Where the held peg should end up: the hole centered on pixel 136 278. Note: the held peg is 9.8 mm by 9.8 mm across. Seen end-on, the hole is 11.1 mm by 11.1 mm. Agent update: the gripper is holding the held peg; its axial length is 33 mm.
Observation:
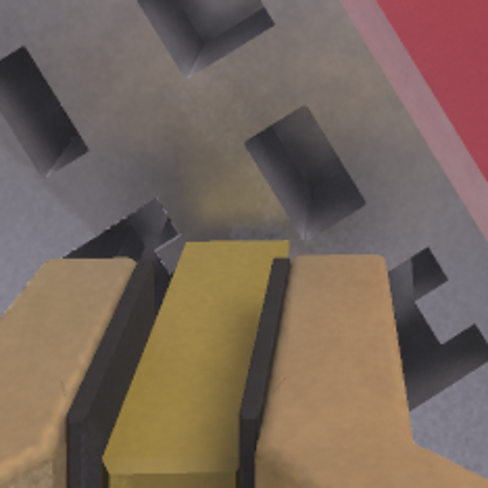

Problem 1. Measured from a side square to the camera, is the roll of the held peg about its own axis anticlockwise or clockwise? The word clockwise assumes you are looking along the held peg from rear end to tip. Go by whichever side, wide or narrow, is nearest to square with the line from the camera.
Anticlockwise
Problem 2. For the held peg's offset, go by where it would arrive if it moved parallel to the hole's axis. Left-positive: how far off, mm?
-9.7 mm
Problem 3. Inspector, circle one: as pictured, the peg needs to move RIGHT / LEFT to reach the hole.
Left
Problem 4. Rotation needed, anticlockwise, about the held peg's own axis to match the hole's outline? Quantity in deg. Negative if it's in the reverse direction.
31
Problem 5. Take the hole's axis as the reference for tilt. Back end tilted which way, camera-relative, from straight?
Away from the camera.
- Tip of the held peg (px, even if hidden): (238, 288)
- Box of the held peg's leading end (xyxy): [194, 244, 283, 332]
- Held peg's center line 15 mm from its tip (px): (214, 379)
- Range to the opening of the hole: 12.7 cm
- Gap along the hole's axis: 2.0 mm
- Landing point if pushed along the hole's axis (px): (241, 278)
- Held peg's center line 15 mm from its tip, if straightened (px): (218, 375)
